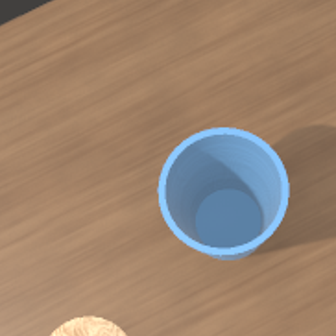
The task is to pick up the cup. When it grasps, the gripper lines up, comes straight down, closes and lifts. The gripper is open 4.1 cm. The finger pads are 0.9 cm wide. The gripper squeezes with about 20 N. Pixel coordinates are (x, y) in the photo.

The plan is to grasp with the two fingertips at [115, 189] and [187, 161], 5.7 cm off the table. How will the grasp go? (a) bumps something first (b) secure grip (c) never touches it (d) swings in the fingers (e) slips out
a
